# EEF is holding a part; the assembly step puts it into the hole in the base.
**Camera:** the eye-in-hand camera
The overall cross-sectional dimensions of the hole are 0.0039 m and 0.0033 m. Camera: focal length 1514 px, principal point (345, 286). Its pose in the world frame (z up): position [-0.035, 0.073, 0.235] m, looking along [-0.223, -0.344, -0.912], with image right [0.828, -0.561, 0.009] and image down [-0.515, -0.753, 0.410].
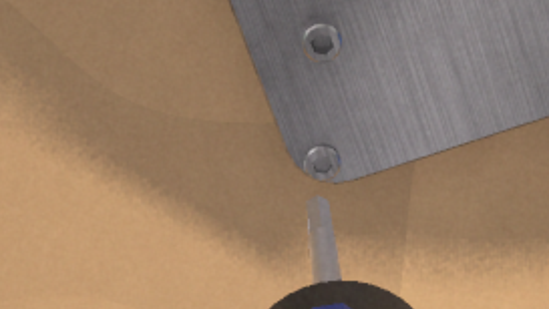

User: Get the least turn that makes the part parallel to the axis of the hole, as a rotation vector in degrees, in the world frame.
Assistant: [-2, -2, 0]

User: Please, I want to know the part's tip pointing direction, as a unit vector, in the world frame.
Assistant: [-0.04, 0.04, -1.00]

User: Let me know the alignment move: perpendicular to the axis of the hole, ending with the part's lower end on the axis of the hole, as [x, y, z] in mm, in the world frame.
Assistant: [-0.1, -0.5, 0.0]

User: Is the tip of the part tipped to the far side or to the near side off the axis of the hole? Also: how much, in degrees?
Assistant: Near side, 0.4 degrees

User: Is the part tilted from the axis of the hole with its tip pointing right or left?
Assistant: Left

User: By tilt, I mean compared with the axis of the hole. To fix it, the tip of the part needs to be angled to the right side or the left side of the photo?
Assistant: It needs to be angled to the right side.

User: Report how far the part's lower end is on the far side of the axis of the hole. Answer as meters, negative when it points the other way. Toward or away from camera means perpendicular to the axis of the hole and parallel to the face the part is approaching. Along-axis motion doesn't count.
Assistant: -0.0005

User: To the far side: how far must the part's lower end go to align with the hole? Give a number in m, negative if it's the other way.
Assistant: 0.0005

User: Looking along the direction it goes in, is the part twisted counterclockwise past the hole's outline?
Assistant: No.

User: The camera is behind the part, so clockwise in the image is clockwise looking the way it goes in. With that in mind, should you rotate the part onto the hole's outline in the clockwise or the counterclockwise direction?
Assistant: Rotate it in the counterclockwise direction.

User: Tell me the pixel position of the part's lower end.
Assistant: (317, 206)

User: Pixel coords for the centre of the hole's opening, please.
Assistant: (322, 44)

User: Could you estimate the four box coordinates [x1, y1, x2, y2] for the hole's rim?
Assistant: [310, 33, 333, 54]

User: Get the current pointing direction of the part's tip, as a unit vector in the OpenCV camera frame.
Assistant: [-0.07, -0.42, 0.91]

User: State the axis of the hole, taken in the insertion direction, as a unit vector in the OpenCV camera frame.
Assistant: [-0.01, -0.41, 0.91]

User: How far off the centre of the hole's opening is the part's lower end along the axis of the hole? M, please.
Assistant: 0.0749 m

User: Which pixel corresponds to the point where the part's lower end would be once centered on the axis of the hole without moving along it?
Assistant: (318, 210)

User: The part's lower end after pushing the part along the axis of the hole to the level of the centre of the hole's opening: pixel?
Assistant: (321, 41)
